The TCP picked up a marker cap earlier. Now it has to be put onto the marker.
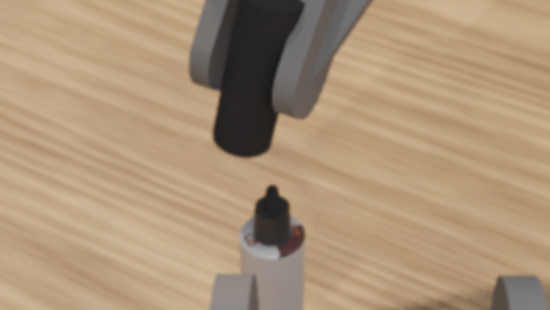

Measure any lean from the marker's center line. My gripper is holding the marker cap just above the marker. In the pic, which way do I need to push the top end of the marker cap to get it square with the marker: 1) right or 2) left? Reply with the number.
2
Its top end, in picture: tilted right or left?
right
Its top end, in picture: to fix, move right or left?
left
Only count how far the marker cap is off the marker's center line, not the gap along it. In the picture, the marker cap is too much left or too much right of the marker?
Too much left
